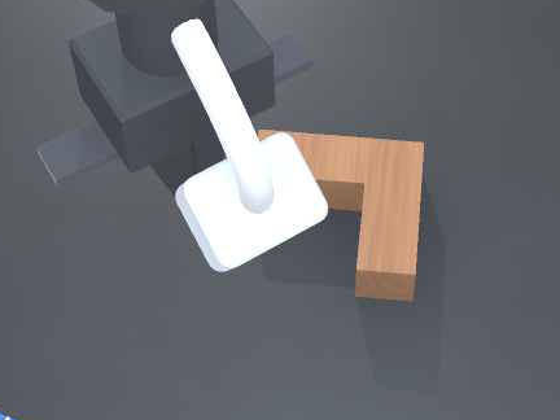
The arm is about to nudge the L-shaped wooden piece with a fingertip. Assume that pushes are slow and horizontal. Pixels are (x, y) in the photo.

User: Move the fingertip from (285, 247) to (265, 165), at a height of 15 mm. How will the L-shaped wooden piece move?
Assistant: It slides, and turns clockwise by about 20° (seen from above).
